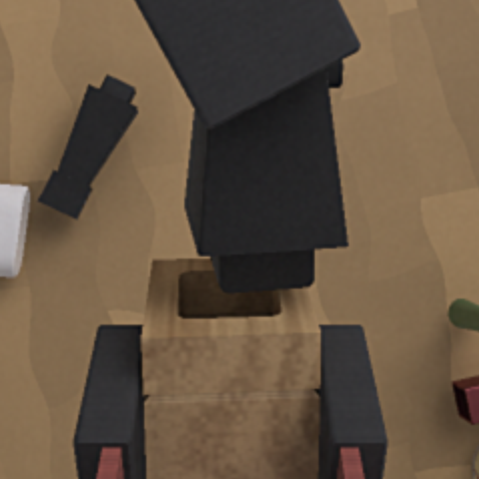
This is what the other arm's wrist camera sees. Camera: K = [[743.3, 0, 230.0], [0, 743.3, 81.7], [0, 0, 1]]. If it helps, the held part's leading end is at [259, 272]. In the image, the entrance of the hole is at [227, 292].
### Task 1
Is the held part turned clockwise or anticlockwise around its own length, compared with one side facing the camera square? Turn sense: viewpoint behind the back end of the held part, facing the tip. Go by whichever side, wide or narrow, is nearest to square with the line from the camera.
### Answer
Anticlockwise
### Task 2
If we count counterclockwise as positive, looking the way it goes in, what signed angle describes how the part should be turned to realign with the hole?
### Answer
-6°
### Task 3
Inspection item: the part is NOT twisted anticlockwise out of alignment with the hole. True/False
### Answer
False
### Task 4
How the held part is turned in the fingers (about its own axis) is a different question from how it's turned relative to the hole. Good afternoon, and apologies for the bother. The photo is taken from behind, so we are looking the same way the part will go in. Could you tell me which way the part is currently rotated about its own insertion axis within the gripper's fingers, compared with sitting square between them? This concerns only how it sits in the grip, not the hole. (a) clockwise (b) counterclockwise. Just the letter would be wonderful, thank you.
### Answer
b
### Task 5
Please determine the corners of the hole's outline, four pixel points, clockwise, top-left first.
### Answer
[179, 271], [272, 268], [283, 316], [176, 319]
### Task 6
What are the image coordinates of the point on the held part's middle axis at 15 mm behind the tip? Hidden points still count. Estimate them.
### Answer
[259, 176]
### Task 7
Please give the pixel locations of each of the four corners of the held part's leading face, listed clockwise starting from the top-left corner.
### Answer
[211, 258], [292, 253], [313, 287], [222, 294]
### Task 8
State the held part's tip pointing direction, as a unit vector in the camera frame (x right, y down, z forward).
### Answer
[0.01, 0.99, 0.15]
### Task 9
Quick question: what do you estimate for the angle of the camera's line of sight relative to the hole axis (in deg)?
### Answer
63
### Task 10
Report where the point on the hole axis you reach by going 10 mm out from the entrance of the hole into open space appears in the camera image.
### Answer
[227, 230]
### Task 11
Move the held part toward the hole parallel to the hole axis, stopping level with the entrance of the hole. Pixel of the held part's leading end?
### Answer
[259, 290]
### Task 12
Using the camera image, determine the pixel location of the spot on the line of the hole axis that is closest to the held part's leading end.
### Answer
[227, 273]
